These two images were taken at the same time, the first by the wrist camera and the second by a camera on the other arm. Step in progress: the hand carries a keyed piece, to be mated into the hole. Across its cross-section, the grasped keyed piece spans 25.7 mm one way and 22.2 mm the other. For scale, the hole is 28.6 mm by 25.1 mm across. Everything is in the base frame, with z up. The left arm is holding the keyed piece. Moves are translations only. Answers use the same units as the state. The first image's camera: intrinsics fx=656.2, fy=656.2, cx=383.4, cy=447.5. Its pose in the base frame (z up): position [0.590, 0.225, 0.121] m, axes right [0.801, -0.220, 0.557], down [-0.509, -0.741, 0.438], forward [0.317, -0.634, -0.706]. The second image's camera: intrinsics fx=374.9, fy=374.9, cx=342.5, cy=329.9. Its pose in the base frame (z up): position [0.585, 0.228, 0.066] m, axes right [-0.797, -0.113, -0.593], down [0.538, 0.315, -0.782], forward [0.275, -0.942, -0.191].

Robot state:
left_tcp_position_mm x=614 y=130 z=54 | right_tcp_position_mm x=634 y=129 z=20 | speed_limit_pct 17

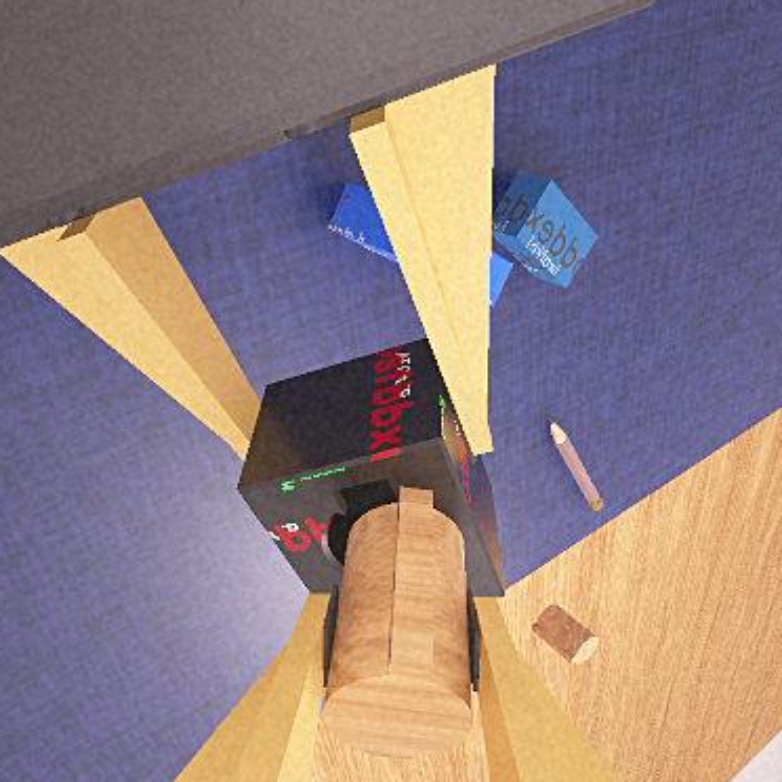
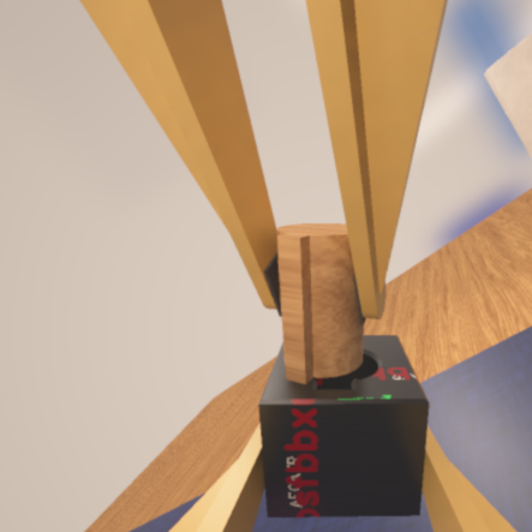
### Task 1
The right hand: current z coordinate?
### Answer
20 mm

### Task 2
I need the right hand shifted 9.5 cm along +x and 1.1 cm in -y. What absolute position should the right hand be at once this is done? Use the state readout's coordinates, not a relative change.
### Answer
x=729 y=118 z=20

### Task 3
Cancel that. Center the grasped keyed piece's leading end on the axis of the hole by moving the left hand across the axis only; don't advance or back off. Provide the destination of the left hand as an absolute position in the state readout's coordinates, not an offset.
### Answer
x=612 y=130 z=52
